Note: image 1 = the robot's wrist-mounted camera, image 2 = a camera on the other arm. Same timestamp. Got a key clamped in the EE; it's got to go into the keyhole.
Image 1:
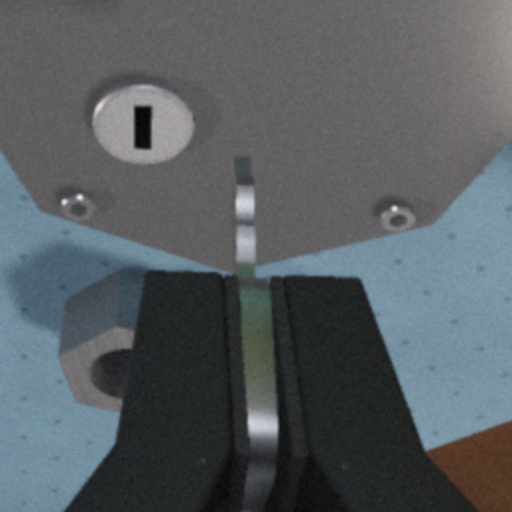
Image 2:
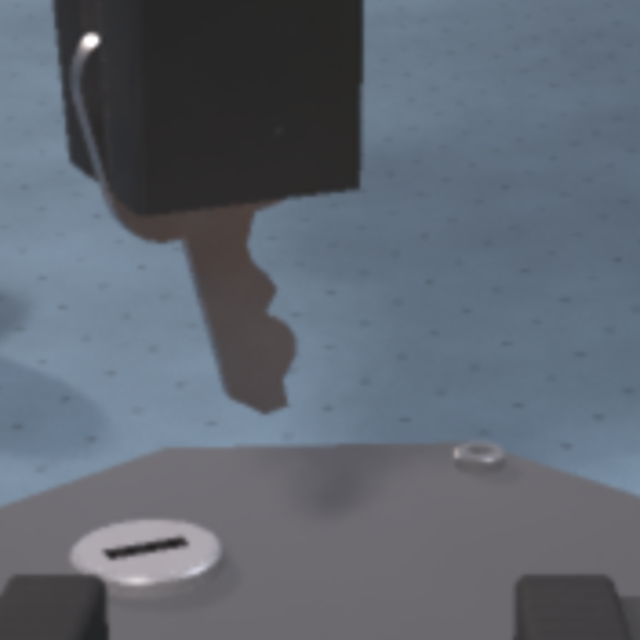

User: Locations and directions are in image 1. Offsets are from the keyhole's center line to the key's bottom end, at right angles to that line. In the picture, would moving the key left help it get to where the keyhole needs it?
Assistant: Yes
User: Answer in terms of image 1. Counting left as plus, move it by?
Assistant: 14.9 mm
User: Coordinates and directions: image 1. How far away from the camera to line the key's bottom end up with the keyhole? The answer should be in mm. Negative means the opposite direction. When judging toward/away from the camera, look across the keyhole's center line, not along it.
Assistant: 9.7
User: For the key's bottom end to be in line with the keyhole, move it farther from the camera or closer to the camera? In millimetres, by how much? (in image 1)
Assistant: Farther, 9.7 mm
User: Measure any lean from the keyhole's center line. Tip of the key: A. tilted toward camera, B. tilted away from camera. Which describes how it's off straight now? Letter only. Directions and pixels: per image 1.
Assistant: A
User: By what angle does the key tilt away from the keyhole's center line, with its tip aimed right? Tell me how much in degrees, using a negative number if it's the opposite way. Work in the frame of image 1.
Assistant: 2
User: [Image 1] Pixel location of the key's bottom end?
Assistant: (241, 162)
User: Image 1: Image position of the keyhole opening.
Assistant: (142, 127)
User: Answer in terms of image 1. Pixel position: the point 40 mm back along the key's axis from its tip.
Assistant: (250, 477)
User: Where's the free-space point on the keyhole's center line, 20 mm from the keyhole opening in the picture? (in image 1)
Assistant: (137, 213)
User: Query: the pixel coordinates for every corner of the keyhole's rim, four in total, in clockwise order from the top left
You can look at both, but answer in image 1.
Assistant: (134, 104), (152, 105), (151, 149), (133, 148)
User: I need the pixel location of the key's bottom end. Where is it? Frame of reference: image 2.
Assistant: (273, 407)
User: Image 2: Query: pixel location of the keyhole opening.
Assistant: (146, 548)
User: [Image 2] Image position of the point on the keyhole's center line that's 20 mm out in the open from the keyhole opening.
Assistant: (134, 378)
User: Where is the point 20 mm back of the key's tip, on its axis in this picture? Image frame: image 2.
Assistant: (223, 226)
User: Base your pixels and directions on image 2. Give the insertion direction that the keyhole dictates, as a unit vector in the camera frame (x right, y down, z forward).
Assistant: [0.01, 0.89, 0.46]
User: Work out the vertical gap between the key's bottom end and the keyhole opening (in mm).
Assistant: 19.8 mm
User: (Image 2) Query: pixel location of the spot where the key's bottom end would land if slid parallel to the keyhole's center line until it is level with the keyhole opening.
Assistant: (279, 580)
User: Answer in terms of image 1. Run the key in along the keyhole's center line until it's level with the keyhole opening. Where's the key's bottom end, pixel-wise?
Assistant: (233, 79)
